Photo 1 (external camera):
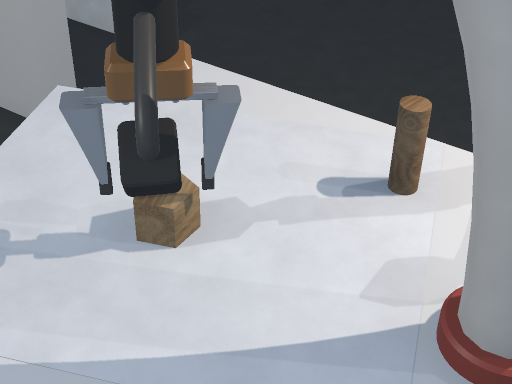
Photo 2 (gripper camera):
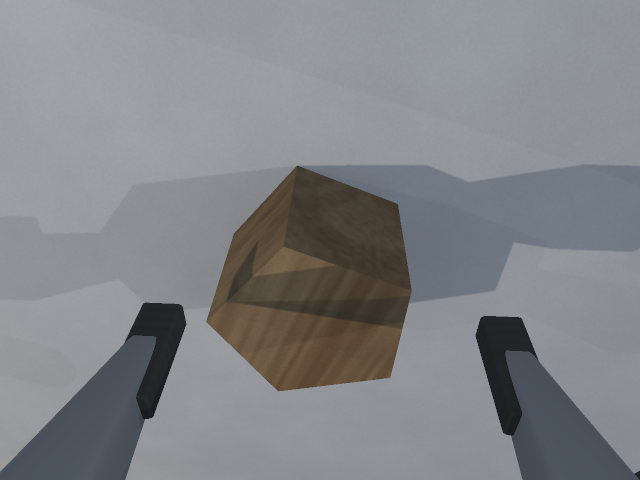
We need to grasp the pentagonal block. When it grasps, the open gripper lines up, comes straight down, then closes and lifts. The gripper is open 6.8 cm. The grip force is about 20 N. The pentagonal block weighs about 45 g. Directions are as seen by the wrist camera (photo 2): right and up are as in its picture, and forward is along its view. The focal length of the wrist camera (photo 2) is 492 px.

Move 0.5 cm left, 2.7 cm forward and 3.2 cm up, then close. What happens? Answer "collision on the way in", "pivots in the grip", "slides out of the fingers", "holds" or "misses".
slides out of the fingers

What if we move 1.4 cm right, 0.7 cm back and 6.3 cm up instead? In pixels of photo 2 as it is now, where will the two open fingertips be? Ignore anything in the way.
(241, 33) and (552, 40)

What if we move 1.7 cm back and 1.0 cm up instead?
(160, 274) and (502, 287)

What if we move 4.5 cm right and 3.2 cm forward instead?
(363, 298) and (594, 307)

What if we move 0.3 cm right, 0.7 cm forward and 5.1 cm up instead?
(205, 104) and (480, 112)

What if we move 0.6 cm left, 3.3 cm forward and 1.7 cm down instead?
(194, 352) and (420, 361)

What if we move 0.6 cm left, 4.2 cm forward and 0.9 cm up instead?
(203, 266) and (416, 274)
